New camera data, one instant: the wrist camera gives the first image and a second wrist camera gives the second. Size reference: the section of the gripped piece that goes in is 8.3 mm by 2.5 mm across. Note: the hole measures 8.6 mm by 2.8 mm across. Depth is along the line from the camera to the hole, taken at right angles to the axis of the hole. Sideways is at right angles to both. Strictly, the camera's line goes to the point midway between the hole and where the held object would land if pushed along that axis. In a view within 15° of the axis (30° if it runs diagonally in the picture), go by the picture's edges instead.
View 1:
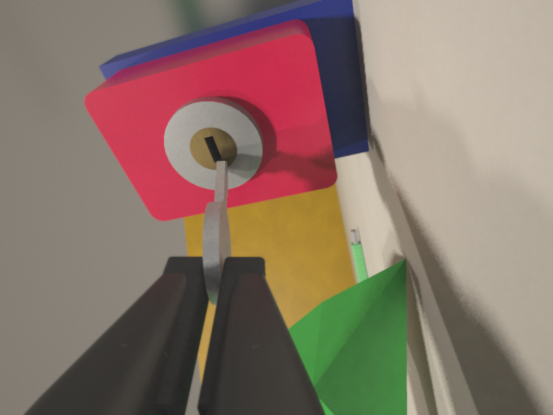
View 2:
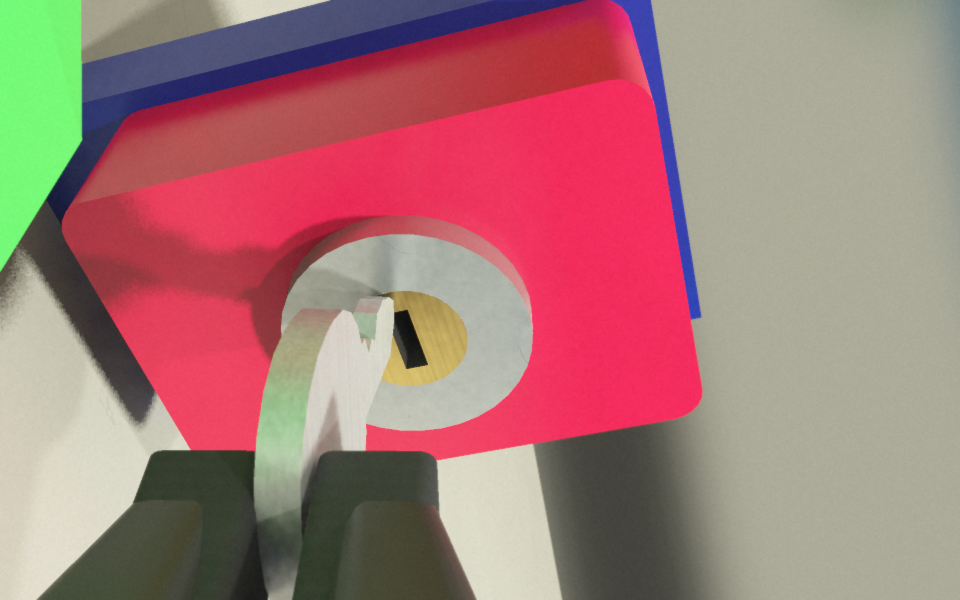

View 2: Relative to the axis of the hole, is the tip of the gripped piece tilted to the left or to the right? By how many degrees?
right, 7 deg

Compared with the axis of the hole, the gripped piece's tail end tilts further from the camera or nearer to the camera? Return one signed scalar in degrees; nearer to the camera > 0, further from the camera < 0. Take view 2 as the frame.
13

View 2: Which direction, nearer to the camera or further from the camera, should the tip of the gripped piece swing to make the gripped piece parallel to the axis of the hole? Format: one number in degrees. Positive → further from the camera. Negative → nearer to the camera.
-13

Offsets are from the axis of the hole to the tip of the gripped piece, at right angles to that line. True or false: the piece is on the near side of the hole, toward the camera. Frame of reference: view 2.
True

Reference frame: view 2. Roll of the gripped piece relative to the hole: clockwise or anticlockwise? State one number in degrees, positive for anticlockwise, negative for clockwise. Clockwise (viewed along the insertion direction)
-14

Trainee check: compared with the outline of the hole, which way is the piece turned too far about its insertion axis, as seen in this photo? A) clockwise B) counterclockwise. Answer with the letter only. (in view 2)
A
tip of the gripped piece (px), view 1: (223, 164)
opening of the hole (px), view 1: (213, 149)
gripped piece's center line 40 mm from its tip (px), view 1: (217, 282)
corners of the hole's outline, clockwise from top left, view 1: (203, 137), (212, 135), (222, 160), (214, 162)
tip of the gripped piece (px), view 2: (383, 310)
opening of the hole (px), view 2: (407, 339)
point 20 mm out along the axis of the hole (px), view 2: (393, 463)
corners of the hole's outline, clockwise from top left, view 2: (384, 313), (407, 309), (428, 364), (406, 369)
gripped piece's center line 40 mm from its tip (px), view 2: (293, 511)
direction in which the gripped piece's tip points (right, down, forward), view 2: [0.10, -0.39, 0.92]
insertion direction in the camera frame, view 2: [0.02, -0.60, 0.80]
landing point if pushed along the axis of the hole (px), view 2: (383, 307)
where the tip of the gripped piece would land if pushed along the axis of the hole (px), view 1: (223, 163)

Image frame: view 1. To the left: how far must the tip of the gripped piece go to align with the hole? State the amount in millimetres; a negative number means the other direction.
4.0
